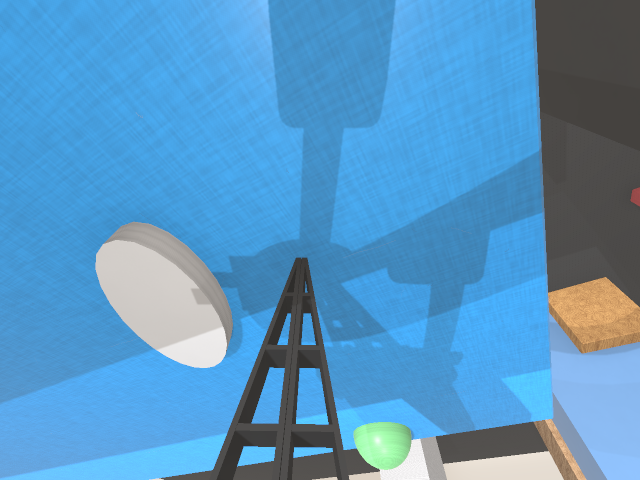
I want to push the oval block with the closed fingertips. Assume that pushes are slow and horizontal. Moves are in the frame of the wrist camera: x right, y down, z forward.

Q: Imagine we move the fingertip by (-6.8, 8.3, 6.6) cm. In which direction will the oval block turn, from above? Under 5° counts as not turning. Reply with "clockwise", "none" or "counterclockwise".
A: none

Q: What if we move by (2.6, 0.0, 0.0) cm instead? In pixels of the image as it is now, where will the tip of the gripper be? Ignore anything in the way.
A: (355, 265)
